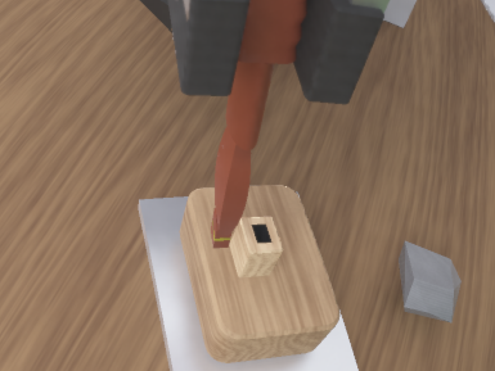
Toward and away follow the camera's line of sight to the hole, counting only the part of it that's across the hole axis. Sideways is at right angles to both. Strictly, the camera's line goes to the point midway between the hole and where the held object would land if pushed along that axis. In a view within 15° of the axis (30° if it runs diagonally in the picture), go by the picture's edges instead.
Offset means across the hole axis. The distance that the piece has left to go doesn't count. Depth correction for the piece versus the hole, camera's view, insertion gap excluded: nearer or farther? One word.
farther

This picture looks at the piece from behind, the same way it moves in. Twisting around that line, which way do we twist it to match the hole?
Counterclockwise.

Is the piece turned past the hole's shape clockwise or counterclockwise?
clockwise

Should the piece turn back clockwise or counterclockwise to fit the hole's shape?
counterclockwise

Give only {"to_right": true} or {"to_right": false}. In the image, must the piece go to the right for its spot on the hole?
{"to_right": true}

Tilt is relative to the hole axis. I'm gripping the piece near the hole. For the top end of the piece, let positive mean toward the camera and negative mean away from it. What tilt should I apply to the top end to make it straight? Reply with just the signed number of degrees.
-3

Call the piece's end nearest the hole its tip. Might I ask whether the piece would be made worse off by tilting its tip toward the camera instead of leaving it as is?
No

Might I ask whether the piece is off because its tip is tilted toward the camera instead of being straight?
No

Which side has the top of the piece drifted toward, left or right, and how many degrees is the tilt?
Left, 4°
